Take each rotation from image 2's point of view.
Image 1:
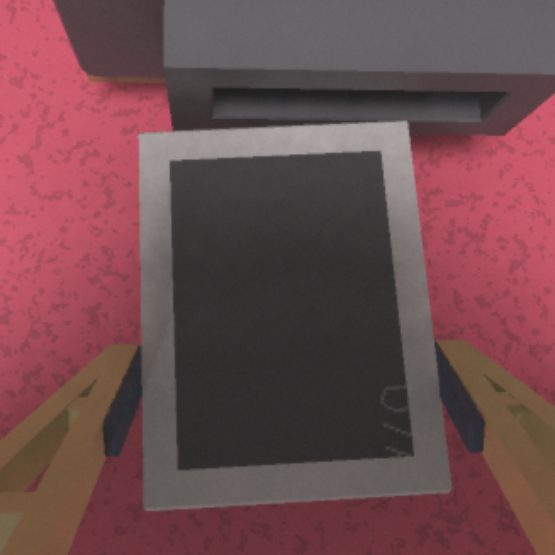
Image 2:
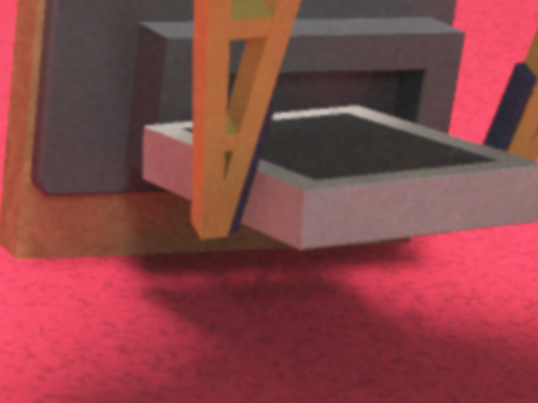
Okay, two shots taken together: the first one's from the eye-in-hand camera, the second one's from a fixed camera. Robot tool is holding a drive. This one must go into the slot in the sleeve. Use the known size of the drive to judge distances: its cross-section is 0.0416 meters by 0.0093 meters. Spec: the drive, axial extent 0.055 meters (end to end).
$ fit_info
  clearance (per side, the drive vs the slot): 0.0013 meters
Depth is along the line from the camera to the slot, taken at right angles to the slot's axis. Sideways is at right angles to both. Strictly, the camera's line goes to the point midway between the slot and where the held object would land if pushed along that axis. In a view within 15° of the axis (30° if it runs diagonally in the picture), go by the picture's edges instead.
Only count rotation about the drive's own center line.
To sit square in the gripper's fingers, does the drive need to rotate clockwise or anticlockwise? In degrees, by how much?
anticlockwise, 2 degrees
